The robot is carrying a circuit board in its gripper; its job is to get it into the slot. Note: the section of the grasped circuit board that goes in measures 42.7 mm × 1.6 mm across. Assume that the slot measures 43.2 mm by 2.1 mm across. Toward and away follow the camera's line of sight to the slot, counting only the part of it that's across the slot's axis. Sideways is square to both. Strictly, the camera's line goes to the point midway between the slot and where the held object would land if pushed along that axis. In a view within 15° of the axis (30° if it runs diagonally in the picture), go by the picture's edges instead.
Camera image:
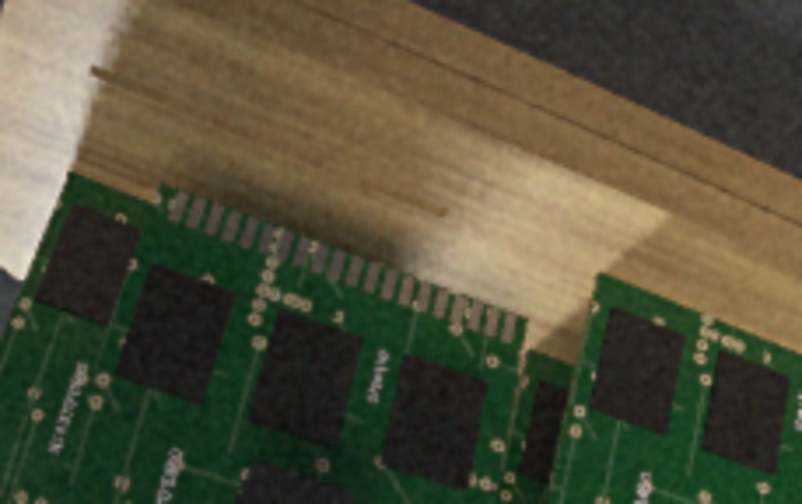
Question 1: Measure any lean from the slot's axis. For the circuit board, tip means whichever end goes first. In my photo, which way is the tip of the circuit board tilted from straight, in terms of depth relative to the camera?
Away from the camera
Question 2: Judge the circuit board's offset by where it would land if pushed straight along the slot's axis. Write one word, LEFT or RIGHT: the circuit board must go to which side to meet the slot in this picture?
LEFT
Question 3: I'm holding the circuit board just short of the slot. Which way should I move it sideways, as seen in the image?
Left.
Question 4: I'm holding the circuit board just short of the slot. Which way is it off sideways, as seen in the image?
Right.
